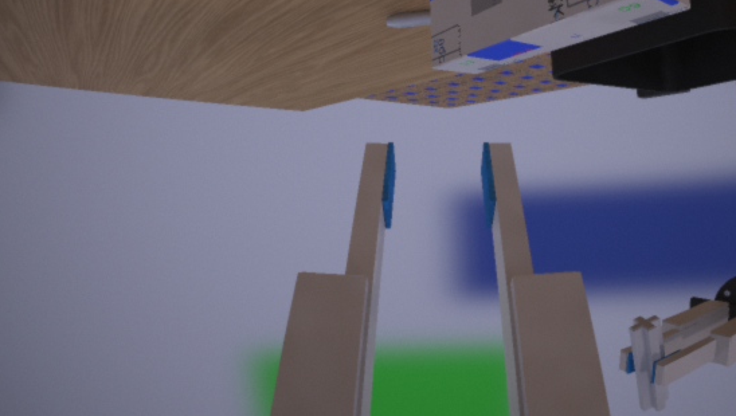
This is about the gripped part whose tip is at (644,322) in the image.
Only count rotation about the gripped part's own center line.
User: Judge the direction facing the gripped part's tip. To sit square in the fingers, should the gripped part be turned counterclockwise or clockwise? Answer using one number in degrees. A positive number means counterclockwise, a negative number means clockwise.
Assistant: +18
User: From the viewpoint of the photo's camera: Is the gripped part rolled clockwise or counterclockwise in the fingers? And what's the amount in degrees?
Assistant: 18 degrees clockwise
